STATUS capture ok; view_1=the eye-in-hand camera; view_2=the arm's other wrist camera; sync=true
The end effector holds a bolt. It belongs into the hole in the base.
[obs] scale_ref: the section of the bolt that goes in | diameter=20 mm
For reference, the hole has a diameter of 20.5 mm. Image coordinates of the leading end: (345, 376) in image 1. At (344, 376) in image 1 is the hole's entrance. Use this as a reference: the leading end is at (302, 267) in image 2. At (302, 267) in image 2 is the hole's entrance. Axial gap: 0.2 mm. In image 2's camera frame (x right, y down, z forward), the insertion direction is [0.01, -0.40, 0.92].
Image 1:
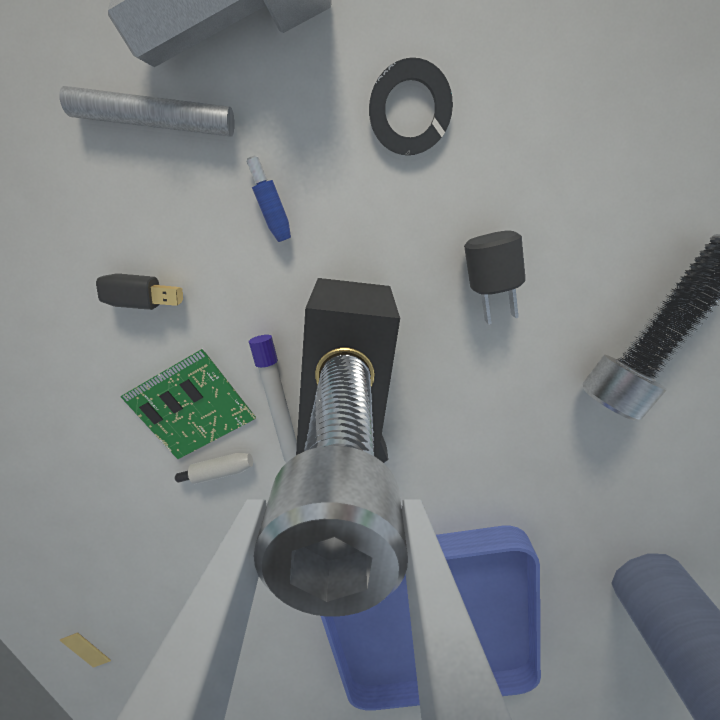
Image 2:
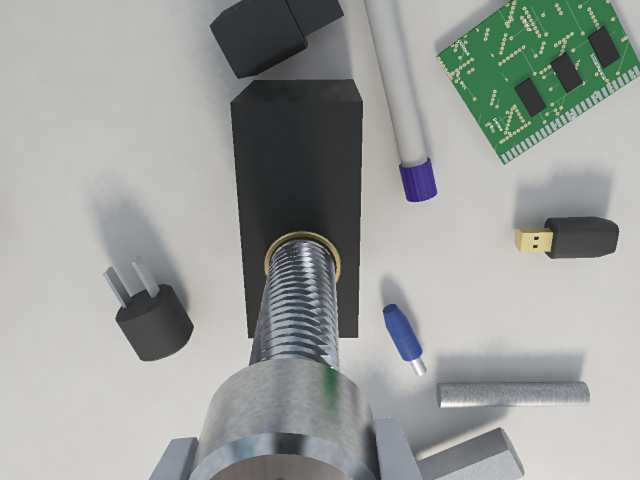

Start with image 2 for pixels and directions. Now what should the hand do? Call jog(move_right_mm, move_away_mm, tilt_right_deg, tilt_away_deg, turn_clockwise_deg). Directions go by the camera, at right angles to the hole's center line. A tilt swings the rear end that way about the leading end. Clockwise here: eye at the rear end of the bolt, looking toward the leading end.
jog(0.2, 0.1, 0, 0, 0)
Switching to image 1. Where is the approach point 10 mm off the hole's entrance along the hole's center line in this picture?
(344, 387)
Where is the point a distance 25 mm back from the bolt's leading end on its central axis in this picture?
(342, 408)
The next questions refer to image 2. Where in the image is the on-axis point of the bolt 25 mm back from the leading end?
(298, 310)
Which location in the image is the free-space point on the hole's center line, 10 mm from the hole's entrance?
(301, 283)
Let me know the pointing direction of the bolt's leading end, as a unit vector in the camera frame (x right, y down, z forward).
[0.00, -0.40, 0.92]
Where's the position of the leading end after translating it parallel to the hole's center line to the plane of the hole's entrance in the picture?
(302, 267)
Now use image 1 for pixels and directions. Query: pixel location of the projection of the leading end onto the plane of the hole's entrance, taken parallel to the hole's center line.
(345, 376)
